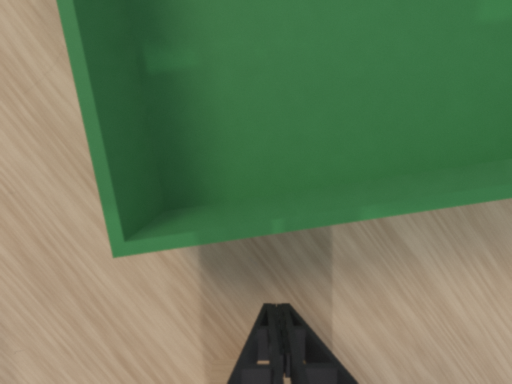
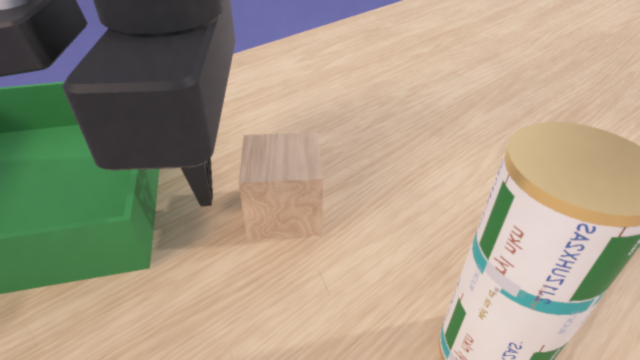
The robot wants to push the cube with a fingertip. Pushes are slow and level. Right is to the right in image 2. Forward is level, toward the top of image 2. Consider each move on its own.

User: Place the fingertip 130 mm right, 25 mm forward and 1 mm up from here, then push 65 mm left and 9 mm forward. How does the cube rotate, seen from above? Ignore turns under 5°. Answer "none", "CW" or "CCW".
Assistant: CCW

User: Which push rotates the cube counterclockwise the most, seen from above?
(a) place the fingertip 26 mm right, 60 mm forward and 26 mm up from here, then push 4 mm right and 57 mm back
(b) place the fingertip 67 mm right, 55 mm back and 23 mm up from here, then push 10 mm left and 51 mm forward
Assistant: (a)

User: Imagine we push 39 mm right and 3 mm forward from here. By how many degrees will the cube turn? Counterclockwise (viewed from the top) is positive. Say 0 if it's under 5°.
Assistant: 0

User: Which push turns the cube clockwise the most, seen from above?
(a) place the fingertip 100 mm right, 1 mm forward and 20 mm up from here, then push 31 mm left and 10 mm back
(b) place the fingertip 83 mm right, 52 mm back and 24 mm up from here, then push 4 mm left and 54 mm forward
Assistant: (a)

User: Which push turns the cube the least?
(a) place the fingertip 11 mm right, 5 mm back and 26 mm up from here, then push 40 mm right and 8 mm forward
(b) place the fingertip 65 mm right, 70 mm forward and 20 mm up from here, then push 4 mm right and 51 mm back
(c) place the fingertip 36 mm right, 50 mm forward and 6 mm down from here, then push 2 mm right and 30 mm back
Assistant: (a)

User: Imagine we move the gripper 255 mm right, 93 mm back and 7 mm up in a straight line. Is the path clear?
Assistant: No.
